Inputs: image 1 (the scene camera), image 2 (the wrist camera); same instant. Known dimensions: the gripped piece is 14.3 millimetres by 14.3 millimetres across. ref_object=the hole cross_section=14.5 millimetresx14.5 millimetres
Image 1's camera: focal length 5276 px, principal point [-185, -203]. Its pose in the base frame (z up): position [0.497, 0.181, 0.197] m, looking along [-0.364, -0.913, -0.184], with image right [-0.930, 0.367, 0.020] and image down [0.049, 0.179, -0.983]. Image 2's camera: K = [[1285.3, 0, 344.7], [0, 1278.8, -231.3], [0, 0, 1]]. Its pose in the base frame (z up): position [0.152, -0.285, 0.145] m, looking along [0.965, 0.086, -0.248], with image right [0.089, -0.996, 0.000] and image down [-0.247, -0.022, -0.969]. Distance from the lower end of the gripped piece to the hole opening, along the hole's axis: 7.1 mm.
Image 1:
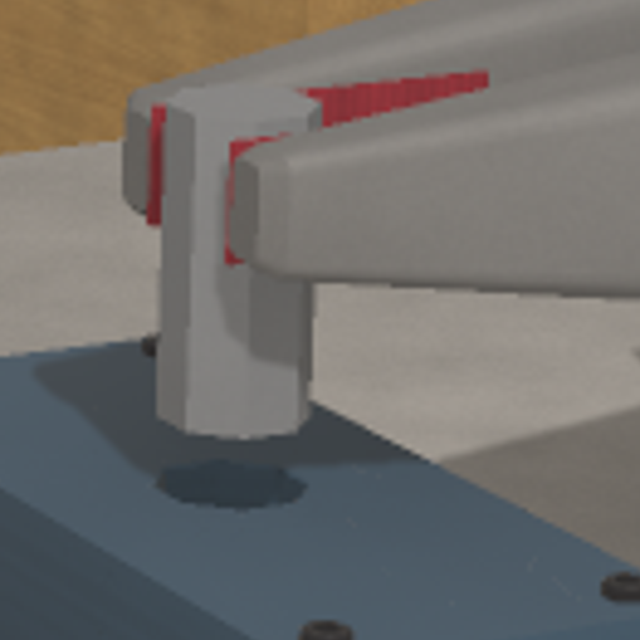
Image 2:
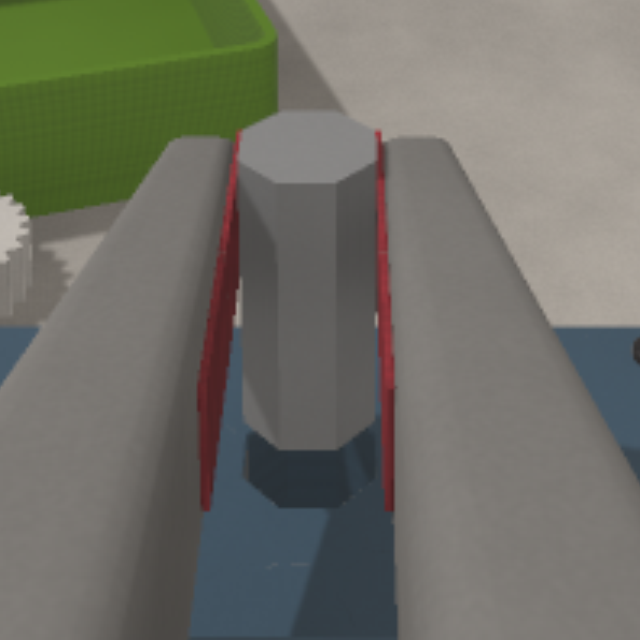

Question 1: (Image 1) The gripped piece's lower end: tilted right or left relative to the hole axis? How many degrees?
0°
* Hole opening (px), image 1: [230, 484]
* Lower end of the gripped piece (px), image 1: [232, 415]
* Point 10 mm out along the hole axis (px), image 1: [233, 387]
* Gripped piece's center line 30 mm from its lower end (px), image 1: [243, 120]
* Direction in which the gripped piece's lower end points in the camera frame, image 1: [-0.02, 0.98, 0.18]
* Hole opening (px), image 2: [310, 455]
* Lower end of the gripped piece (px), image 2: [309, 401]
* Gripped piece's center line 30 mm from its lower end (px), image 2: [307, 160]
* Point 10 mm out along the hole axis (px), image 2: [309, 379]
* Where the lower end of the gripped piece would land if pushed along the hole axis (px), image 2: [310, 454]
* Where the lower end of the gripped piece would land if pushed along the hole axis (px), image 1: [230, 484]
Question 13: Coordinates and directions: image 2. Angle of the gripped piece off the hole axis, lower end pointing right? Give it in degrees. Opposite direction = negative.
0
